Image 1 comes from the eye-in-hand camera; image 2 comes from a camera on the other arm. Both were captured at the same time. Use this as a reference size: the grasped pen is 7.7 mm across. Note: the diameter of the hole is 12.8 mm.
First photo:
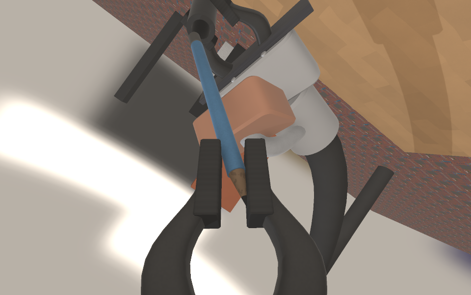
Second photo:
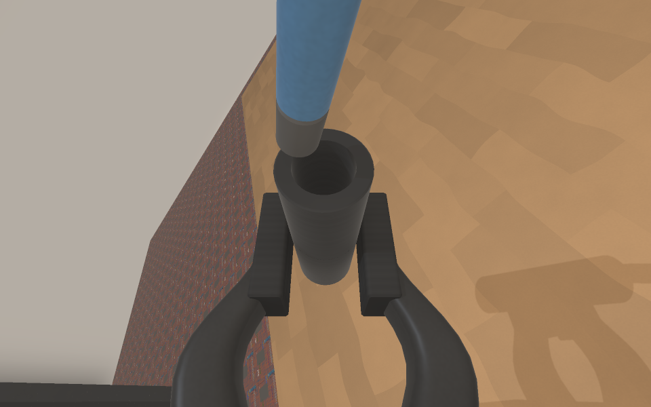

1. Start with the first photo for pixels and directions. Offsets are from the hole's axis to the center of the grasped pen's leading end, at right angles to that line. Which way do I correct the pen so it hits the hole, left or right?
right

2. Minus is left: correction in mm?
3.6 mm

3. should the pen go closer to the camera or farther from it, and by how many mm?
closer to the camera, 3.3 mm

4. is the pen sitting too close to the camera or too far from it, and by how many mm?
too far from the camera, 3.3 mm

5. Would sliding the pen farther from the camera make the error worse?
Yes

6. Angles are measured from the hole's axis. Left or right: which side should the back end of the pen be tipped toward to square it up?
Left
